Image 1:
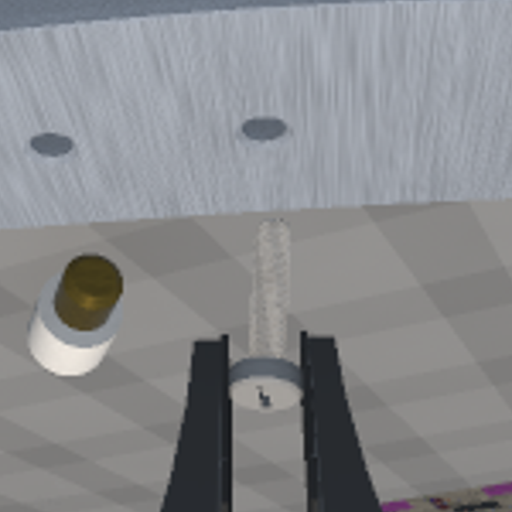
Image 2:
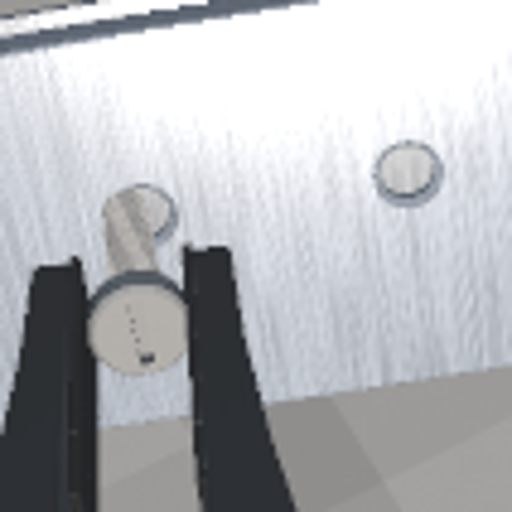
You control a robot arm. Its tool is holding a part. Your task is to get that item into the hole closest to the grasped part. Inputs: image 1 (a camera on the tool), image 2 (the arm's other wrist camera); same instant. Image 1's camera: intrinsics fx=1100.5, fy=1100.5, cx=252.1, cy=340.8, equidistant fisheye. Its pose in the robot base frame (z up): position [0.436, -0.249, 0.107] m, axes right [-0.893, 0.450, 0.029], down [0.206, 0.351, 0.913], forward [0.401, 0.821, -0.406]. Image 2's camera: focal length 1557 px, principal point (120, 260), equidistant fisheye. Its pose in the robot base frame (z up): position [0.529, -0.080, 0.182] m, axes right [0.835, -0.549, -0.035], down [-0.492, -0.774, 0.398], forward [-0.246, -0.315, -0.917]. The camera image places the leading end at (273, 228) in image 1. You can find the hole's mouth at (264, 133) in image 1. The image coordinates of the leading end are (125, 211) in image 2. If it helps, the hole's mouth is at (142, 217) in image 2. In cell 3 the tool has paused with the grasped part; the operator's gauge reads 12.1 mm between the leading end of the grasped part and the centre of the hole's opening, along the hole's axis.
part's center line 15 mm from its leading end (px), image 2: (133, 277)
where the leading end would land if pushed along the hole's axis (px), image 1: (270, 156)
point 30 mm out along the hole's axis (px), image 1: (271, 328)

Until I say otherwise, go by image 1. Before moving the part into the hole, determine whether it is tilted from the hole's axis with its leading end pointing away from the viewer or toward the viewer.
away

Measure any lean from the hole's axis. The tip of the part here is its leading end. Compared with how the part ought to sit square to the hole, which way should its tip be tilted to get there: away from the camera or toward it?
Toward it
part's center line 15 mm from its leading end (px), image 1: (268, 322)

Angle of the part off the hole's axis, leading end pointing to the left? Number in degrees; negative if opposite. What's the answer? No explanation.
-4

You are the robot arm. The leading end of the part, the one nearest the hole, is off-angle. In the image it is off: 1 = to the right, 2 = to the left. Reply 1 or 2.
1
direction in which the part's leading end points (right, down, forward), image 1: [0.05, -0.88, 0.47]

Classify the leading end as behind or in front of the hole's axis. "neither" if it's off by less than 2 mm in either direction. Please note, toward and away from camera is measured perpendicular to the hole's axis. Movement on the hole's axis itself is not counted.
behind

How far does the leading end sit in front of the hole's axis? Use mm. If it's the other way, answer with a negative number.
-5.7
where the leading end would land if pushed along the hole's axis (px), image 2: (128, 171)
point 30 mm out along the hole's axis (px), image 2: (135, 334)
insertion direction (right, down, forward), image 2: [0.04, -0.40, 0.92]
